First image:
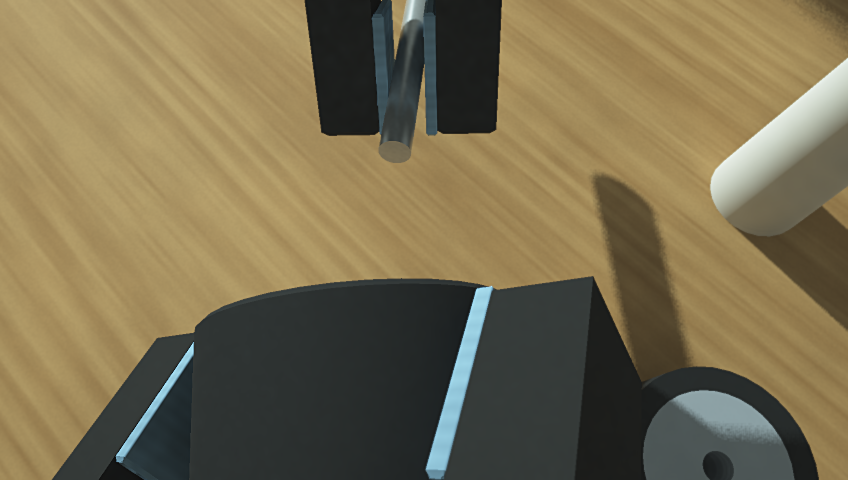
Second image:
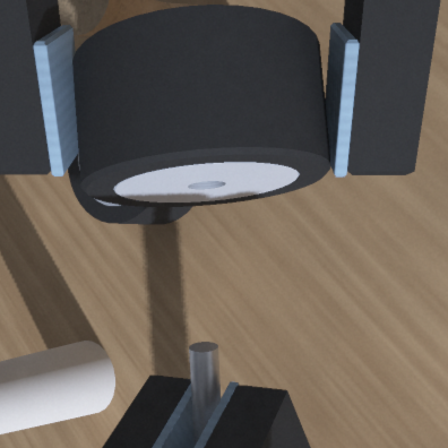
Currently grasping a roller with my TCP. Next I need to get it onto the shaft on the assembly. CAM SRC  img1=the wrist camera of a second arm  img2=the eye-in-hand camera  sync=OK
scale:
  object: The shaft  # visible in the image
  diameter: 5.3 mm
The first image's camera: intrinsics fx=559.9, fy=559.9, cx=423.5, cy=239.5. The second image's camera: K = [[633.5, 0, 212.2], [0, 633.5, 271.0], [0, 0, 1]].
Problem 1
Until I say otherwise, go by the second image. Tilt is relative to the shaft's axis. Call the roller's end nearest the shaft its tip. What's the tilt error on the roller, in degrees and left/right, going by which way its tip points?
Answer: 2° right
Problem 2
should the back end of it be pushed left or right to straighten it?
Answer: right
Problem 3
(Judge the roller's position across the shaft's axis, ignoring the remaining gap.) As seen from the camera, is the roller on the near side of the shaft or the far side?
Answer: far
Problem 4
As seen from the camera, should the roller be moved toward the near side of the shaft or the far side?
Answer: near
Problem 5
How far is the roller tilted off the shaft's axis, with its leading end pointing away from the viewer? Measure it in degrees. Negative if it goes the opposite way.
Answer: -17
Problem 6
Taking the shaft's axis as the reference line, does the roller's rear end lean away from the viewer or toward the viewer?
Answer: Away
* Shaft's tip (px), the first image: (394, 152)
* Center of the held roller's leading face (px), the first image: (360, 320)
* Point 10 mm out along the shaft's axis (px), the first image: (386, 202)
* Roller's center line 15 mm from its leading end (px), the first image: (368, 437)
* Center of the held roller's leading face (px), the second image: (206, 185)
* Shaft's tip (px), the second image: (203, 346)
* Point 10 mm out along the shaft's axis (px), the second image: (200, 292)
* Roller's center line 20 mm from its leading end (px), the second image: (197, 69)
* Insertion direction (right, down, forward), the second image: [0.05, 0.97, 0.24]
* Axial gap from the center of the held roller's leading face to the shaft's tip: 0.0284 m
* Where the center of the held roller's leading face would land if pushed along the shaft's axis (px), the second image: (214, 344)
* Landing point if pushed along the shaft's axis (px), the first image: (388, 159)
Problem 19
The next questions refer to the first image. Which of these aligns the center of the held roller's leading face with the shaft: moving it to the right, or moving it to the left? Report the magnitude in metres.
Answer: Right, 0.0008 m
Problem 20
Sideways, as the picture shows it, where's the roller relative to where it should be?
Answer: Too far left
